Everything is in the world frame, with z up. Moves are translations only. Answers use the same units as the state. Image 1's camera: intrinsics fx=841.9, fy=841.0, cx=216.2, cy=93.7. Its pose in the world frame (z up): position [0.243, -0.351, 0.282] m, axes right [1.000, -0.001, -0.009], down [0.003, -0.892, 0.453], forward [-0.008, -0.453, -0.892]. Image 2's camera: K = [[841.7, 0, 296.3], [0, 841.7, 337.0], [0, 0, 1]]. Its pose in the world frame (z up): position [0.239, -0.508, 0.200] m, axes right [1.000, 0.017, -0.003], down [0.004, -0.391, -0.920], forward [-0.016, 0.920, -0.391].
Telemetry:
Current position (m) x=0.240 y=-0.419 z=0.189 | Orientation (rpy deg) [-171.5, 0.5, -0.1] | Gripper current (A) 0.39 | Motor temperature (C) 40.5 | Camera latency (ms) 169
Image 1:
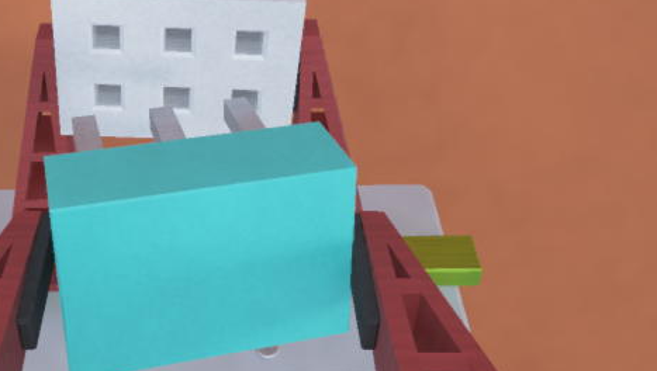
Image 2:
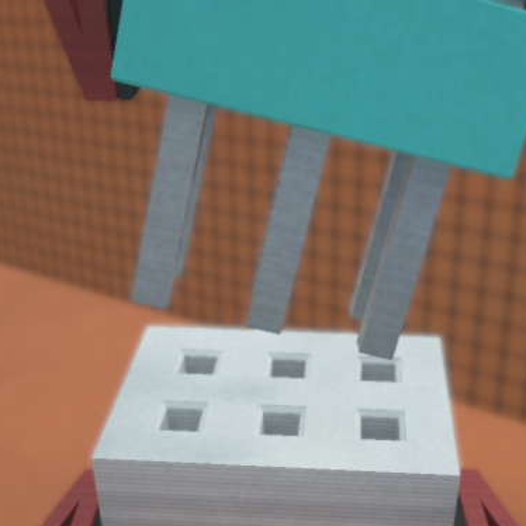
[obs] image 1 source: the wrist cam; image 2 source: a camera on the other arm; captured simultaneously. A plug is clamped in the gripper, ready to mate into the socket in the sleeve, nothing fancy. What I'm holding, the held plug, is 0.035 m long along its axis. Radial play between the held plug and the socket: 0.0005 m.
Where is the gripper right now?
x=0.240 y=-0.419 z=0.189
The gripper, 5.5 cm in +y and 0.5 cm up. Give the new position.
x=0.240 y=-0.364 z=0.194
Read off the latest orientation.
[-171.5, 0.5, -0.1]
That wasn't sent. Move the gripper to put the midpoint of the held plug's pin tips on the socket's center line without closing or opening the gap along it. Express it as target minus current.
x=0.002 y=0.005 z=0.001
